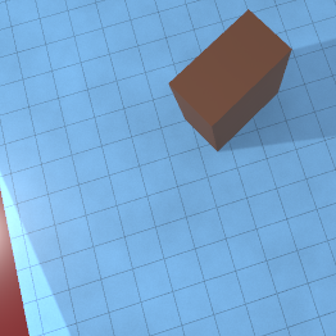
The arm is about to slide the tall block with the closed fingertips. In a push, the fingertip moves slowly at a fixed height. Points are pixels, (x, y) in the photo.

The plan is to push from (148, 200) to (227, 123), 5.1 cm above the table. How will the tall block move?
It slides, and turns counterclockwise by about 10° (seen from above).
